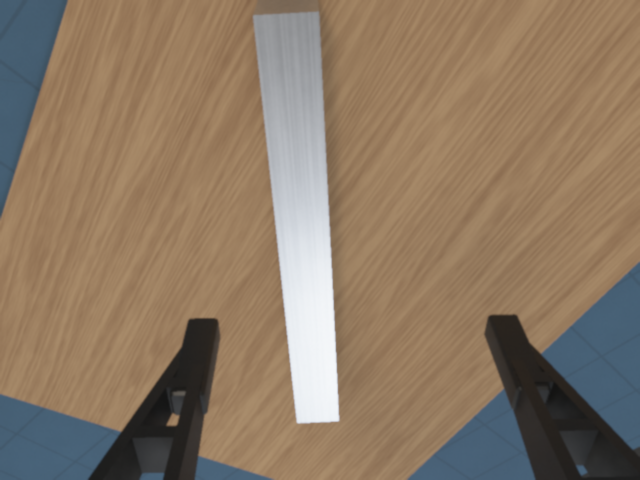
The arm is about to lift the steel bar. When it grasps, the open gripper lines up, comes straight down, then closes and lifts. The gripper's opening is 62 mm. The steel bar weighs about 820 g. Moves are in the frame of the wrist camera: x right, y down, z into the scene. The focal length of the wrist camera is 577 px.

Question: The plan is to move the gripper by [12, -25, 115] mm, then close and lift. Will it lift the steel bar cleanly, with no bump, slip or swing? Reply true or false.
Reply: false

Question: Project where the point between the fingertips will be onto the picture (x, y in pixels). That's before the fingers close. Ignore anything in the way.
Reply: [366, 228]

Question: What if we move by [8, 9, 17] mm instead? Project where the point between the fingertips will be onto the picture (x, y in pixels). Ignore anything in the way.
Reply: [379, 349]

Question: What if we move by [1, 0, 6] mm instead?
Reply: [354, 322]

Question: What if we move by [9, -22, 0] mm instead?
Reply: [390, 232]

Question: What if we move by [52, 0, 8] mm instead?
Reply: [560, 321]

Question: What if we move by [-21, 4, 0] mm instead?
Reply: [264, 344]

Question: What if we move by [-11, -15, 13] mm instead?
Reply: [306, 258]

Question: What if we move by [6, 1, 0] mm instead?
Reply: [380, 330]
